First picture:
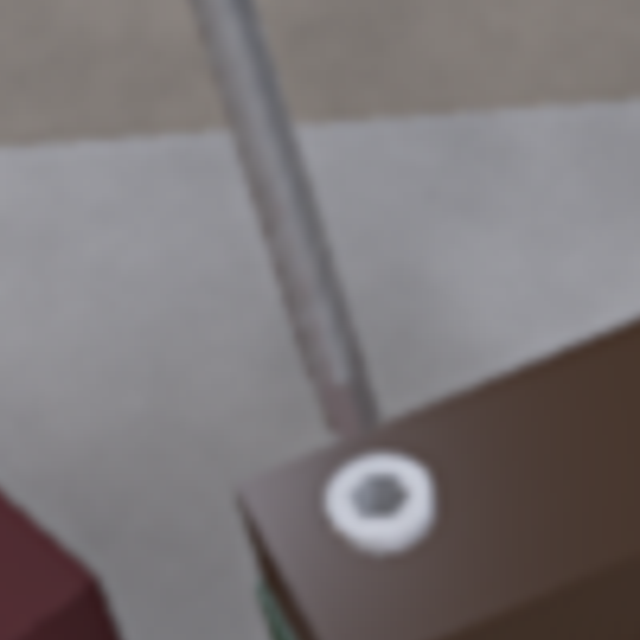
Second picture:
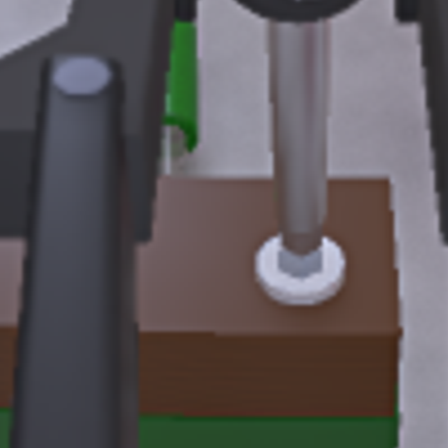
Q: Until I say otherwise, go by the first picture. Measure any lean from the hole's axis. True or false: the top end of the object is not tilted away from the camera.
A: False
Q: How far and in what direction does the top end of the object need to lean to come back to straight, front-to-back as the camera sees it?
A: 18° toward the camera
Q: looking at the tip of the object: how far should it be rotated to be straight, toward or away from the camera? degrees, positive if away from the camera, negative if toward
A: +18°
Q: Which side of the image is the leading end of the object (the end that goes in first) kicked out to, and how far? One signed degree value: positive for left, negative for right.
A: -3°
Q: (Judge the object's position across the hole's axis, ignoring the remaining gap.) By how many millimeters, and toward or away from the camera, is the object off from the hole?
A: 4.7 mm away from the camera.
